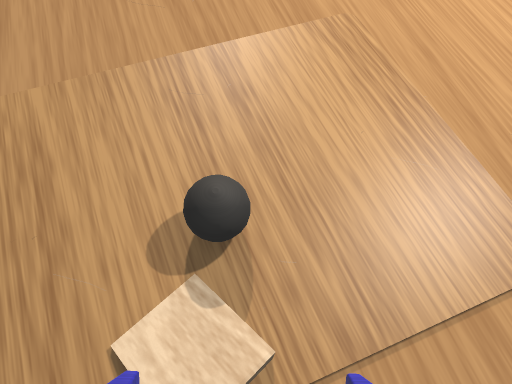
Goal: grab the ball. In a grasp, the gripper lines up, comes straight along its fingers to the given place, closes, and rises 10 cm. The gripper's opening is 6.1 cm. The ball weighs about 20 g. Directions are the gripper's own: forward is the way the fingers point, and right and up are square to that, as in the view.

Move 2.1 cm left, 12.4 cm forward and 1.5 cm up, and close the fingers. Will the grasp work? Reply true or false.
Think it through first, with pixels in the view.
Open fingertips: (157, 211) and (262, 213)
Their height above the table: 2.2 cm
Way in: clear.
The fingers overlap it by 1.5 cm from their tips.
Width at the pads: 3.7 cm
Once gripped, the pads press on it about 20° from head-on.
Weight: about 20 g
Center of mass: (217, 208)
The pads can hold that.
Answer: true

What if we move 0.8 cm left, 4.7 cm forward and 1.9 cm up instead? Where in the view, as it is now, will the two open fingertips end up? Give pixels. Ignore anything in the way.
(148, 257) and (302, 260)

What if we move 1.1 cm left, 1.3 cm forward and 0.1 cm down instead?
(116, 356) and (302, 359)
